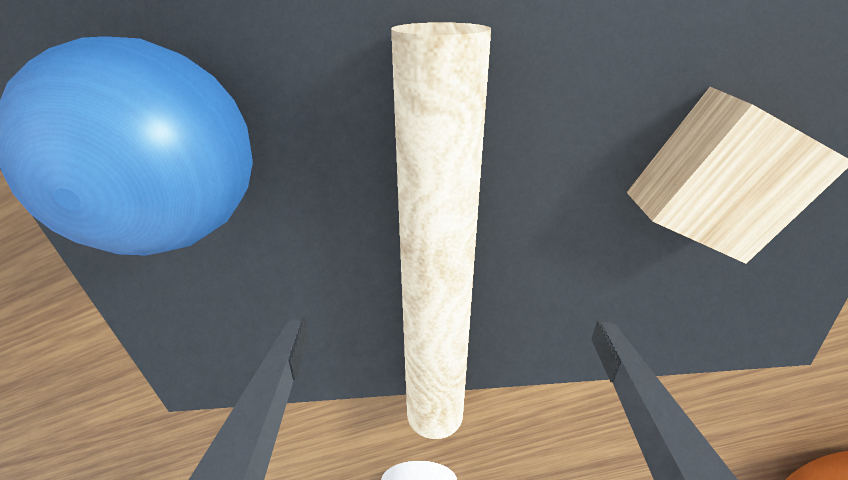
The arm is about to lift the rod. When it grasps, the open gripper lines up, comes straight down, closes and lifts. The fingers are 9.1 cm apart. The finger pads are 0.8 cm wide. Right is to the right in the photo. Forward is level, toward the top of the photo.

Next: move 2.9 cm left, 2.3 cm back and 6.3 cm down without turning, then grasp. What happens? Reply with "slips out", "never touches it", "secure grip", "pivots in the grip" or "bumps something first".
secure grip
